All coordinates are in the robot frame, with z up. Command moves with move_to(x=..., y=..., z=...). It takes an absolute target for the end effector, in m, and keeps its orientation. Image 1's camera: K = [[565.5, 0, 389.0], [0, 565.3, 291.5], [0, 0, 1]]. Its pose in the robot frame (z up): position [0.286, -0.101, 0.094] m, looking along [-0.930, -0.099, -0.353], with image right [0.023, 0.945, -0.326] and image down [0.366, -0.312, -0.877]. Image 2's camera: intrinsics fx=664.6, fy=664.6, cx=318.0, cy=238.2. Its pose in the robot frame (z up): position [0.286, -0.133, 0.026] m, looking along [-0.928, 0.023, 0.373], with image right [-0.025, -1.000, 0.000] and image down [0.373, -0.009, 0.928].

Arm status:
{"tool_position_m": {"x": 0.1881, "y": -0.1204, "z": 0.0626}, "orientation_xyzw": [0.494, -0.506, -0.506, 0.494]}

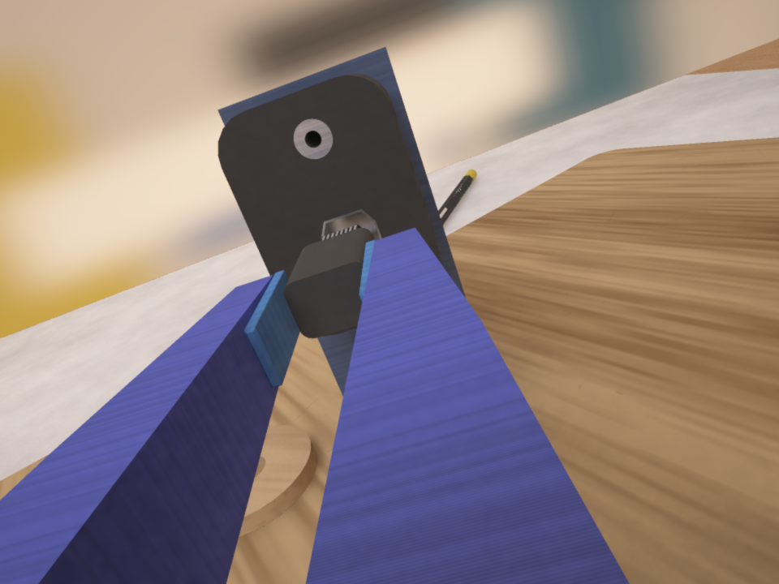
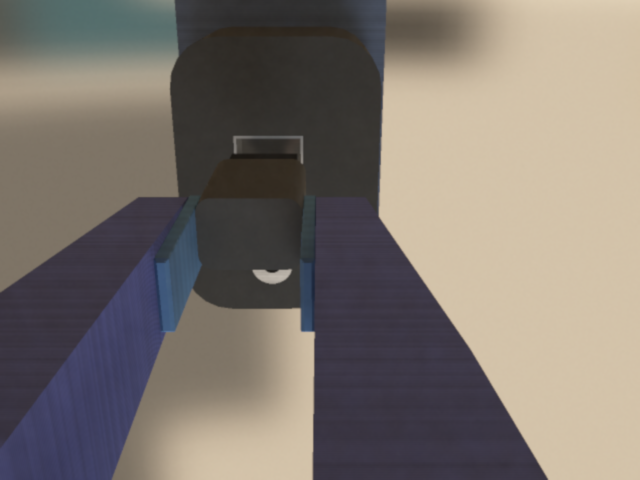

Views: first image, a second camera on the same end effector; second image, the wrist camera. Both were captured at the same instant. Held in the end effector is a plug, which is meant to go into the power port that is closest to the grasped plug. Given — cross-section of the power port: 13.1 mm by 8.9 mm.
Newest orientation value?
[0.494, -0.506, -0.506, 0.494]
